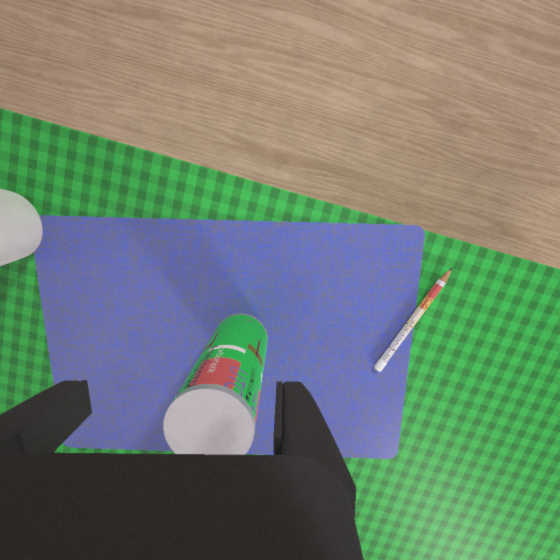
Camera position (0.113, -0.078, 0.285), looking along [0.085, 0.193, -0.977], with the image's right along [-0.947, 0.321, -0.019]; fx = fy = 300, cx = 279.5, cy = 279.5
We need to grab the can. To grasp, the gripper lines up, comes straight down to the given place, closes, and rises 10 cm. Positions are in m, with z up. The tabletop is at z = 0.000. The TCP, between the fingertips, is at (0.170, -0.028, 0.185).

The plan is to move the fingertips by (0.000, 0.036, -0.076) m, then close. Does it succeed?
No.

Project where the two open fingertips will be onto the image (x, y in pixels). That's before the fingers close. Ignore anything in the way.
(190, 374) and (298, 375)
